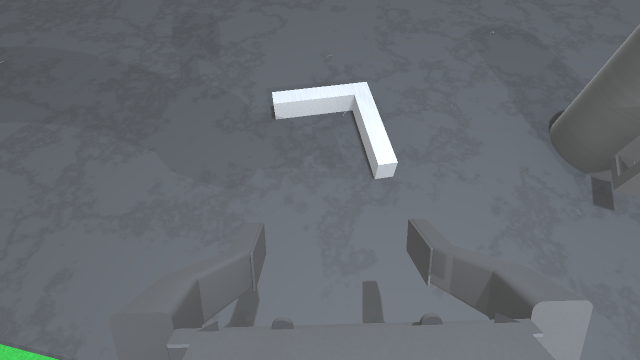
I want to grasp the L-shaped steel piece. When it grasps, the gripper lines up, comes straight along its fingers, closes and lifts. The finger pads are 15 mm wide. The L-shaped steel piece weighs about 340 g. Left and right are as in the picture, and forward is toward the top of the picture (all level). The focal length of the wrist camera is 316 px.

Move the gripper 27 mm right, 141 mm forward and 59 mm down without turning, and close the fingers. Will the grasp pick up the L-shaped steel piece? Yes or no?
Yes

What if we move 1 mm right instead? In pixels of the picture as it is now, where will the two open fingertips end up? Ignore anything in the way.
(267, 238) and (409, 234)

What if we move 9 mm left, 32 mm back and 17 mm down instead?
(240, 326) and (387, 321)
